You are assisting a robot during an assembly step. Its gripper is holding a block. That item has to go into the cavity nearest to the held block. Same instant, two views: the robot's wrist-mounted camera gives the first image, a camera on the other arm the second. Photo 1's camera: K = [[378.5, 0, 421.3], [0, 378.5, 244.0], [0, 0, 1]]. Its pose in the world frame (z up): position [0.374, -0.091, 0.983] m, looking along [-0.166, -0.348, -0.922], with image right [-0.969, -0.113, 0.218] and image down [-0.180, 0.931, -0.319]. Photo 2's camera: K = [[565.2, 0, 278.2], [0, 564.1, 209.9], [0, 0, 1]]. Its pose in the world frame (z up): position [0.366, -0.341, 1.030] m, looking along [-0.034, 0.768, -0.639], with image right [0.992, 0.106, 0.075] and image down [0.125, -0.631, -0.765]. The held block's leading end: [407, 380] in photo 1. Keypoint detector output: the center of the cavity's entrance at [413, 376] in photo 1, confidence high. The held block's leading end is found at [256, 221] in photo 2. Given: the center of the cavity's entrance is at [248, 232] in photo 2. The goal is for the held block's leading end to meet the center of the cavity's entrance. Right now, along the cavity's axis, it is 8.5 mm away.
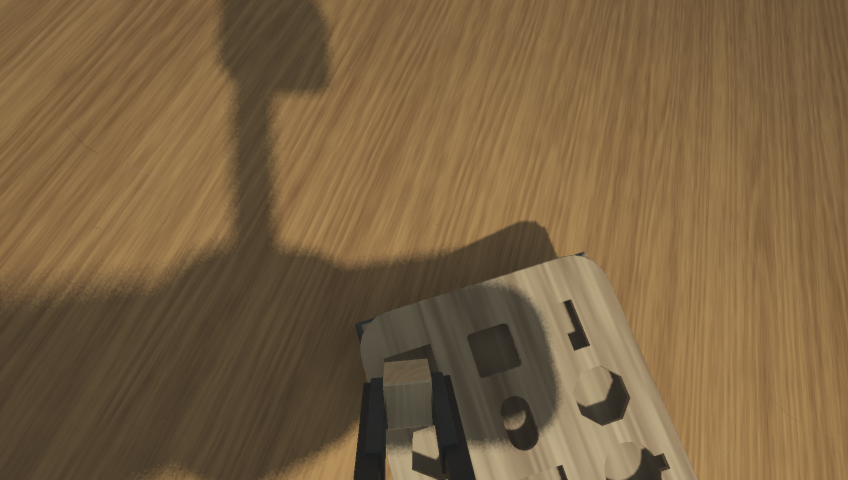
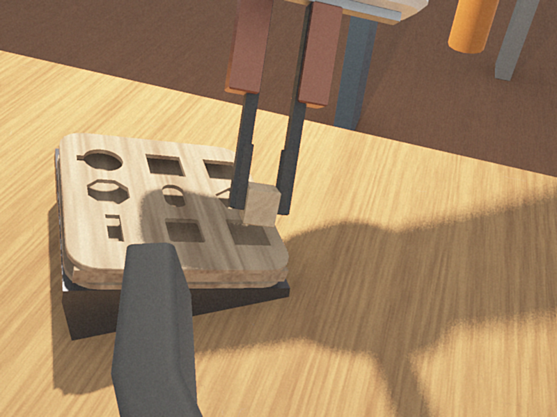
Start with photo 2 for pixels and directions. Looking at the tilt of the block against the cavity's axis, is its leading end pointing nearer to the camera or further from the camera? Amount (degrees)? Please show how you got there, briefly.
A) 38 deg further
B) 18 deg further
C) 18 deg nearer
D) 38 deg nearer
Leading end at [256, 221]
20 mm back along its center line: [262, 188]
If it were straight, that would be at [266, 194]
The difference has a component of 5.9 px further from the camera
At about 0.93 px/mm, that's 5.9 / 0.93 = 6.3 mm
Its tail end leans asin(6.3 / 20) = 18° that way, so its leading end points nearer to the camera
Final answer: C

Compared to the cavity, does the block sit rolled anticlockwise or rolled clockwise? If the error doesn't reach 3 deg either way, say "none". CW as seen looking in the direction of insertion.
Clockwise

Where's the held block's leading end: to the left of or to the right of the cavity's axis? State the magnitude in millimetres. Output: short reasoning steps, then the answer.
Leading end at [256, 221], cavity at [248, 232]
Gap along the axis ≈ 8.5 mm
Pushed straight in, it lands at [252, 232]
Its miss has a component of 3.8 px to the right
Scale that way ≈ 1.69 px/mm
Offset = 3.8 / 1.69 = 2.2 mm
Final answer: Right, 2.2 mm

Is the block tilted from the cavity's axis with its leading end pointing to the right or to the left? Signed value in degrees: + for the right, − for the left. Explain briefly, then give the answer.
Leading end at [256, 221]
20 mm back along its center line: [262, 188]
If it were straight, that would be at [266, 194]
The difference has a component of 5.6 px to the left
At about 1.76 px/mm, that's 5.6 / 1.76 = 3.2 mm
Its tail end leans asin(3.2 / 20) = 9° that way, so its leading end points to the right
Final answer: +9

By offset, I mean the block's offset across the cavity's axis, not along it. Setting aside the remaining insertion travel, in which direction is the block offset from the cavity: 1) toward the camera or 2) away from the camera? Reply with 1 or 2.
2

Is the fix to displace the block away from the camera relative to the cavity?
No

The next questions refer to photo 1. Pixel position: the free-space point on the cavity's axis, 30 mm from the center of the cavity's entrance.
[410, 383]

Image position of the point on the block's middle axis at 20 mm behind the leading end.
[408, 404]

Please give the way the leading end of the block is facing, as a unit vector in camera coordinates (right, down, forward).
[-0.07, -0.10, 0.99]

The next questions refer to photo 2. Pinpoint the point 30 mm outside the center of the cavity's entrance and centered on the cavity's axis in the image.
[263, 191]

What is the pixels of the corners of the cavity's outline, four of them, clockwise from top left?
[225, 219], [260, 220], [271, 245], [235, 244]

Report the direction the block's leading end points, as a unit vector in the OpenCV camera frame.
[-0.19, 0.95, 0.25]

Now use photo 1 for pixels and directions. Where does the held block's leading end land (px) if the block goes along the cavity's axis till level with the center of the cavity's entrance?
[408, 378]
